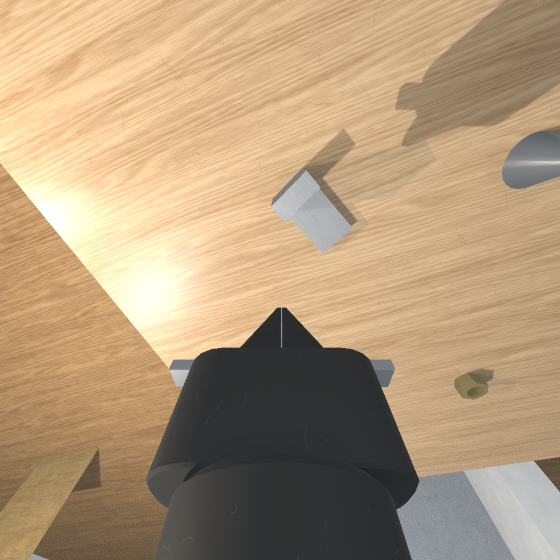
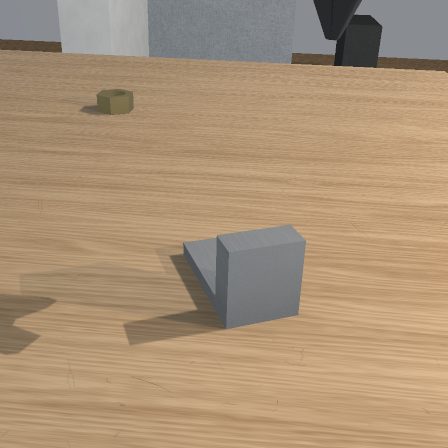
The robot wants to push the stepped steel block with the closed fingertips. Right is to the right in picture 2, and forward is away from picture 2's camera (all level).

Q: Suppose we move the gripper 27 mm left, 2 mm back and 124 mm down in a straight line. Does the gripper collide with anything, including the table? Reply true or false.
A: false
